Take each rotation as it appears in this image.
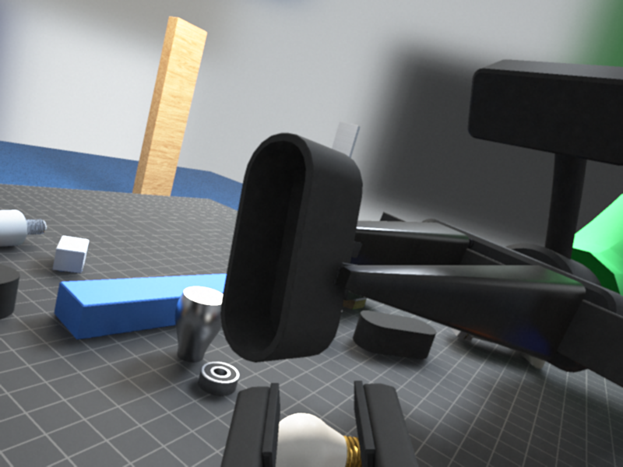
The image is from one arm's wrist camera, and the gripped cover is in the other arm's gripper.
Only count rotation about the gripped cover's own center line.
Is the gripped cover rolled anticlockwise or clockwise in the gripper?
Anticlockwise
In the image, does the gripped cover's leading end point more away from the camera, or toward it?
Toward
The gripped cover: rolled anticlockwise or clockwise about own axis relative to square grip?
Anticlockwise
